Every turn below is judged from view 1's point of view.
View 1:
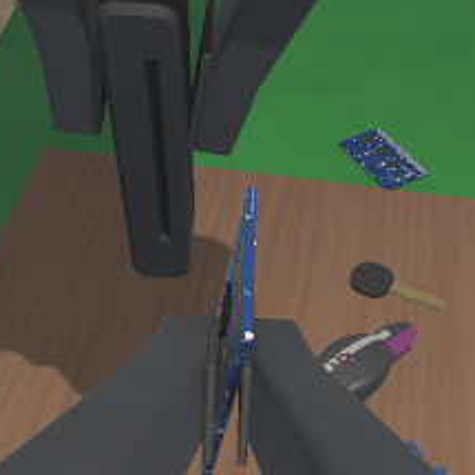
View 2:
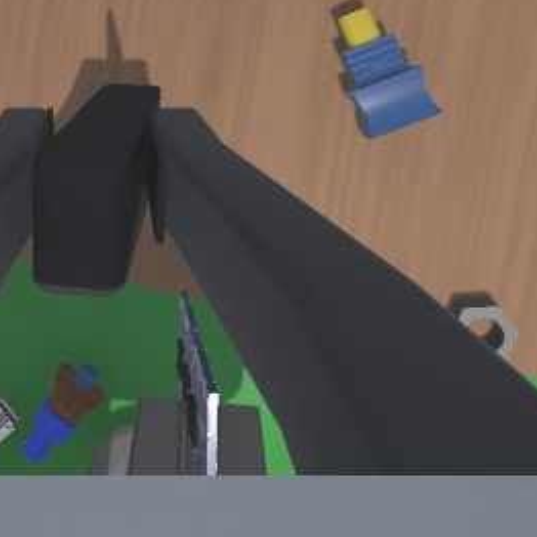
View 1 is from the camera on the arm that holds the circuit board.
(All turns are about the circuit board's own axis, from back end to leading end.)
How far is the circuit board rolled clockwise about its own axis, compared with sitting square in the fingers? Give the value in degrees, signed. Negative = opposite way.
7.1
